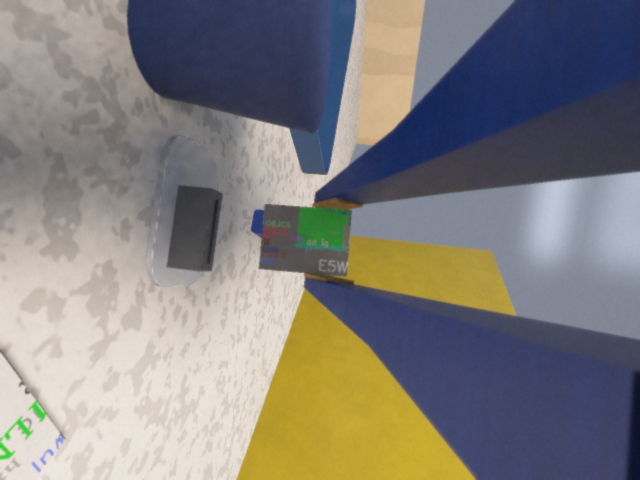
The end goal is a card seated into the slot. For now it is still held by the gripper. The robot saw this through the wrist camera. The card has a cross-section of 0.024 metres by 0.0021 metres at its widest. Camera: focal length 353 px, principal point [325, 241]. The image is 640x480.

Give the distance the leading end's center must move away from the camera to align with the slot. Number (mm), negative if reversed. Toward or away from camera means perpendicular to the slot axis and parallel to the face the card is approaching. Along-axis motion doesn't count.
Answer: 1

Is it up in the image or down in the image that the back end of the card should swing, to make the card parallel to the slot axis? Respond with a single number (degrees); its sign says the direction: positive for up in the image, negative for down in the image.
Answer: -2

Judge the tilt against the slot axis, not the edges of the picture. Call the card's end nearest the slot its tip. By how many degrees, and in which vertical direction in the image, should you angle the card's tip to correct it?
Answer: 2° up
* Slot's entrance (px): [212, 231]
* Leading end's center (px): [262, 236]
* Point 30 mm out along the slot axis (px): [289, 239]
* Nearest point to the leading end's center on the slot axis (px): [263, 236]
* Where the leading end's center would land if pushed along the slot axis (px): [211, 230]
